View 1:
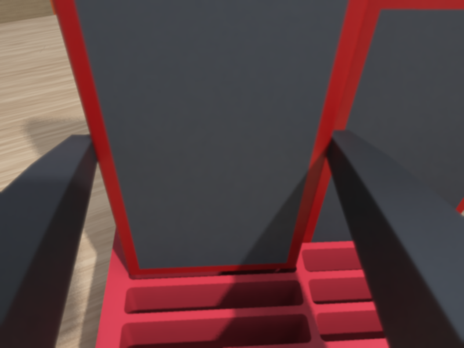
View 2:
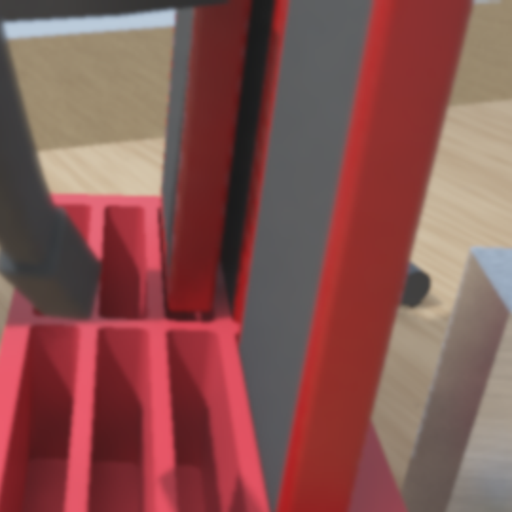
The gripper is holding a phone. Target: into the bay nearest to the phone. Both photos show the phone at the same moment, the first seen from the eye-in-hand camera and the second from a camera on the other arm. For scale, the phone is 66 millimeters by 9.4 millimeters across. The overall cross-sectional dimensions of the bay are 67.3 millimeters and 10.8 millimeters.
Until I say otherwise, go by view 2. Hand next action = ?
It's lined up and straight, so push it straight in.
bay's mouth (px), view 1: (213, 264)
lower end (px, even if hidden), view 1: (213, 262)
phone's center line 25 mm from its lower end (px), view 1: (213, 224)
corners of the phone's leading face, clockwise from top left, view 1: (133, 257), (290, 251), (293, 267), (131, 274)
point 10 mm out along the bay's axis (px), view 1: (213, 250)
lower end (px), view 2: (182, 250)
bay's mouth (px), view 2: (182, 257)
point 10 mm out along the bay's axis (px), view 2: (186, 217)
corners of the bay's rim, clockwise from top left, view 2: (156, 206), (197, 207), (216, 323), (164, 321)
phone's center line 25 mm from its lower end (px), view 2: (193, 144)
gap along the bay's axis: 0.2 cm
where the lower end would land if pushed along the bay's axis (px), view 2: (182, 257)
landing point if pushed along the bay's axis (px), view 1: (213, 264)
